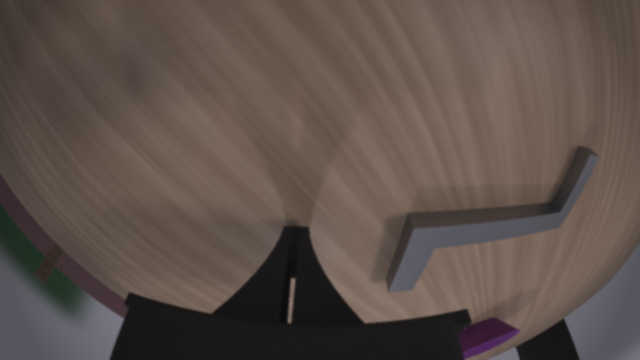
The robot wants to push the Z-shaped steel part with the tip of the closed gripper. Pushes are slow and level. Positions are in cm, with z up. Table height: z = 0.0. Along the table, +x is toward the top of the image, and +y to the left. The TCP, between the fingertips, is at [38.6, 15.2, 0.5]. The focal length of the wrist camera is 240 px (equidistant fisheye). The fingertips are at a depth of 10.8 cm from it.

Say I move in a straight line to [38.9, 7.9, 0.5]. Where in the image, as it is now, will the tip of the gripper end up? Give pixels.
[447, 226]

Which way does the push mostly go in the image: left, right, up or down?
right

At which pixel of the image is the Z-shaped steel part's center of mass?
[505, 223]

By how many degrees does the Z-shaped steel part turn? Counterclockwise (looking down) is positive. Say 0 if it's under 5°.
0
